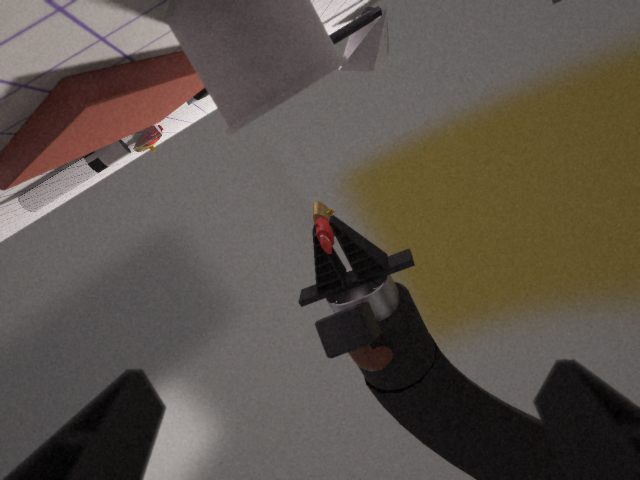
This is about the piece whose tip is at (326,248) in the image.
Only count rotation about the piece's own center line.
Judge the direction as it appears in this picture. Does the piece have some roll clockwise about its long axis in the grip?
no
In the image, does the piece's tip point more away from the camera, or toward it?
toward
